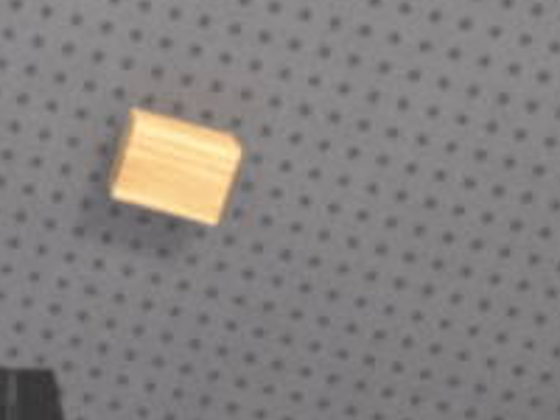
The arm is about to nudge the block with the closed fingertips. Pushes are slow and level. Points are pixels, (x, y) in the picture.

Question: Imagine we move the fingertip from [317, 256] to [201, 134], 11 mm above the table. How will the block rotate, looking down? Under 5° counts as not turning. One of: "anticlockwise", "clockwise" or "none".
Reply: anticlockwise
